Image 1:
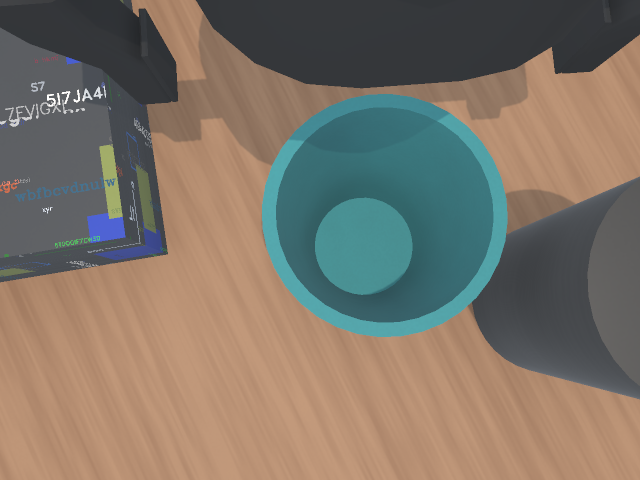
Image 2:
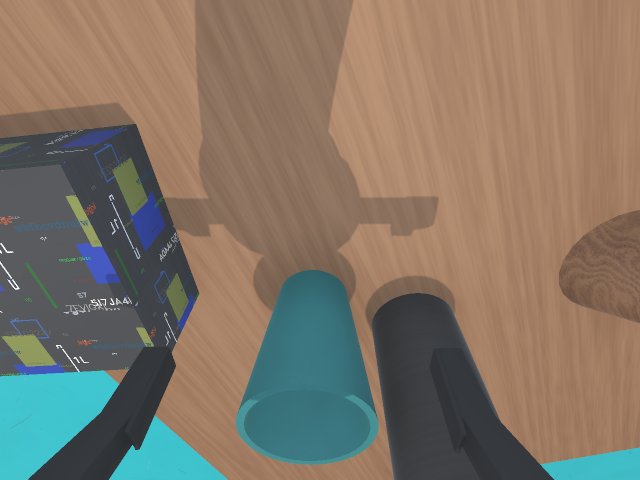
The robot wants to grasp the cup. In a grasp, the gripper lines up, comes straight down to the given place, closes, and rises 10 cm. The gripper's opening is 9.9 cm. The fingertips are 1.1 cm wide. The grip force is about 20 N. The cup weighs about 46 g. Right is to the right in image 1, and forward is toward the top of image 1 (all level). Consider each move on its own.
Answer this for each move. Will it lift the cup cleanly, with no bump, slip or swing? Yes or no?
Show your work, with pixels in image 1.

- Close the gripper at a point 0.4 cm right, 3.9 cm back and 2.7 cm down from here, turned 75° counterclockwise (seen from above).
Open fingertips: (344, 397) and (401, 71)
Their height above the table: 5.2 cm
Way in: clear.
The fingers overlap it by 3.3 cm from their tips.
Width at the pads: 6.0 cm
Once gripped, the pads press on it about 5° from head-on.
Weight: about 46 g
Center of mass: (371, 233), 0.0 cm horizontally from the middle of where it's gripped
The pads can hold that.
Answer: Yes

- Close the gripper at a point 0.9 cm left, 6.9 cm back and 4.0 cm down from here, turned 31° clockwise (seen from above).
Open fingertips: (189, 256) and (474, 401)
Their height above the table: 4.0 cm
Way in: clear.
The fingers overlap it by 4.5 cm from their tips.
They meet a corner or a slope.
That's too steep for friction to hold.
Answer: No

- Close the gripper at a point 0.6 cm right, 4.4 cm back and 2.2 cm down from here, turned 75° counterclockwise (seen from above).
Open fingertips: (351, 415) and (413, 79)
Their height above the table: 5.7 cm
Way in: clear.
The fingers overlap it by 2.7 cm from their tips.
Width at the pads: 5.9 cm
Once gripped, the pads press on it head-on.
Weight: about 46 g
Center of mass: (371, 233), 0.3 cm horizontally from the middle of where it's gripped
The pads can hold that.
Answer: Yes
